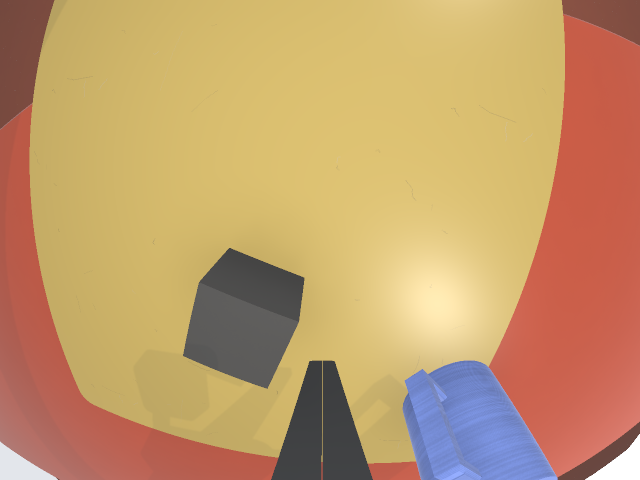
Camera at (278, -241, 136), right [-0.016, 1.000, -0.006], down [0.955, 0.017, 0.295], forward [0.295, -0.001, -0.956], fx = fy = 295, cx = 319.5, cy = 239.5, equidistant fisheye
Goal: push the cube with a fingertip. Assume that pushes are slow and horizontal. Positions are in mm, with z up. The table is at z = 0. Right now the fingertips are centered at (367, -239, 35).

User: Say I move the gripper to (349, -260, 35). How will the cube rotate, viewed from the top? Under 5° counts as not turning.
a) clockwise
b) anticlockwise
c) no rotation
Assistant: b

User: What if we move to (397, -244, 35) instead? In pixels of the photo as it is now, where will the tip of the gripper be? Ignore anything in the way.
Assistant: (311, 406)
